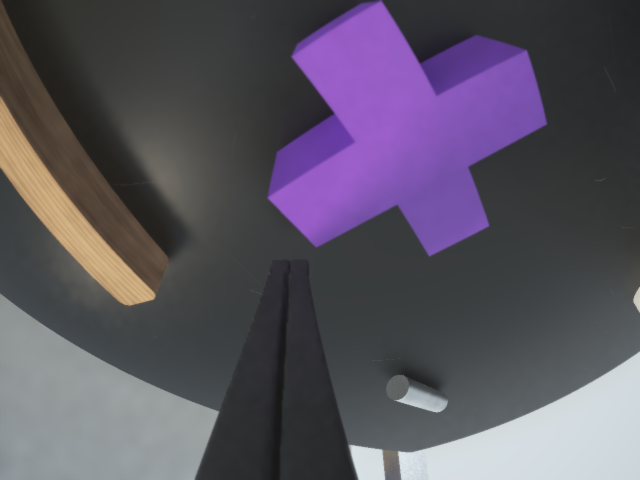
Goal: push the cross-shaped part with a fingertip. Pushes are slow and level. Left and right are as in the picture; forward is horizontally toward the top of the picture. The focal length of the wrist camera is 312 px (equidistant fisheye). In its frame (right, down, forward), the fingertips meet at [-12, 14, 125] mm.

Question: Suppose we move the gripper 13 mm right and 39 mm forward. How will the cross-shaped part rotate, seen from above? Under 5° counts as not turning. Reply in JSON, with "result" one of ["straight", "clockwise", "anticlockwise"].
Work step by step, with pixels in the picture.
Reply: The push goes from [291, 274] to [323, 192].
In the picture, it goes mostly up.
The center of mass is at [402, 132]. Projected to the push's height, it's at [408, 142].
The push's line passes left of the center of mass.
Pushing up, left of the center of mass, turns it clockwise.
Answer: {"result": "clockwise"}
